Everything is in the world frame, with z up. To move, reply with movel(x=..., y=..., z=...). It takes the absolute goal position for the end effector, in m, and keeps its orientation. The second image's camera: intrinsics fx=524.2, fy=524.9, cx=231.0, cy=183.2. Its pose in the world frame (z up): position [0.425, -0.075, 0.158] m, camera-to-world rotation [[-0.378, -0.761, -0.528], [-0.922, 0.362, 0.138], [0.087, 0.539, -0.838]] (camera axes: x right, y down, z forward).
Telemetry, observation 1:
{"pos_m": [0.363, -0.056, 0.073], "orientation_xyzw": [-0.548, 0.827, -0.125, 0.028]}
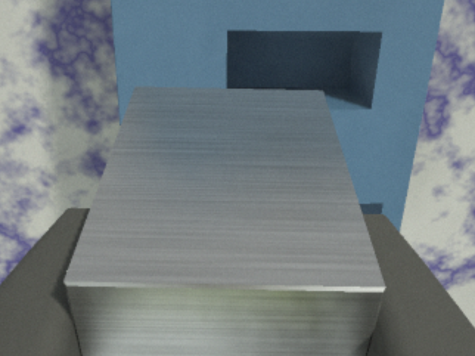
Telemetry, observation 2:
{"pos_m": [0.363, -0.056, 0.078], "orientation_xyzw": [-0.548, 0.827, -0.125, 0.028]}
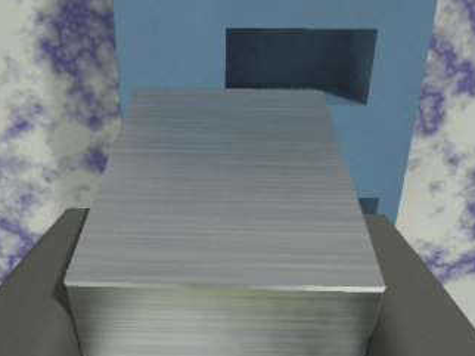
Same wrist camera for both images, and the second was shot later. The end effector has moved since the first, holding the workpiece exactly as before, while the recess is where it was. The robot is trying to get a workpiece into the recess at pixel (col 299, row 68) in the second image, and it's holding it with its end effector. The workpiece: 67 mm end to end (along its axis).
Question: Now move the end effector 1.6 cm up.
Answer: movel(x=0.363, y=-0.056, z=0.094)
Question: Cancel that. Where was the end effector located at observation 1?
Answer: [0.363, -0.056, 0.073]
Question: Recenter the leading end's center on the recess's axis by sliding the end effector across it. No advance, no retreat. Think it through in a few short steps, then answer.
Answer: Now at [0.363, -0.056, 0.078]
Move by [-0.006, -0.027, -0.001]
x: 0.363 - 0.006 = 0.357
y: -0.056 - 0.027 = -0.083
z: 0.078 - 0.001 = 0.077
So: movel(x=0.357, y=-0.083, z=0.077)
